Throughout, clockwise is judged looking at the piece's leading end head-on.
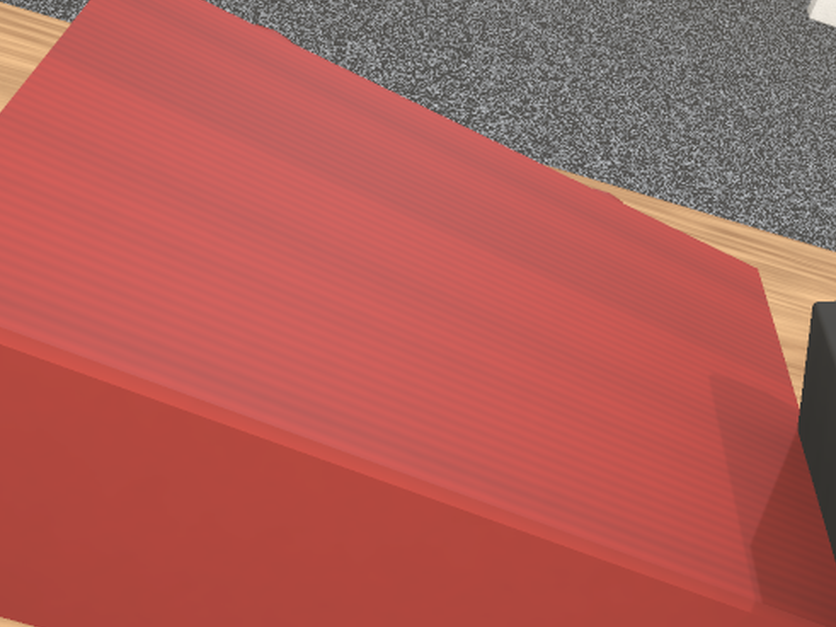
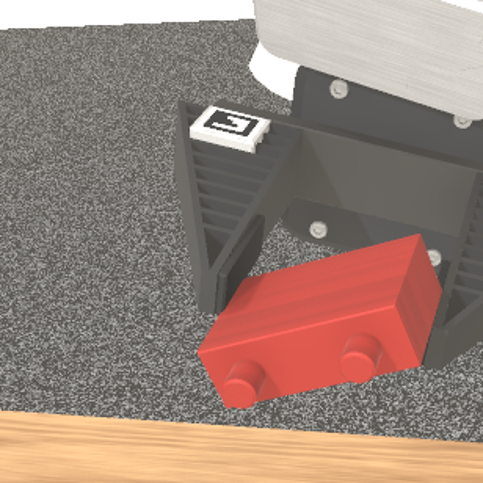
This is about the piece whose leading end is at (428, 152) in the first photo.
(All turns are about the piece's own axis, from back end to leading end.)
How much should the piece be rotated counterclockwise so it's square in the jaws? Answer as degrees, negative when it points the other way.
-30
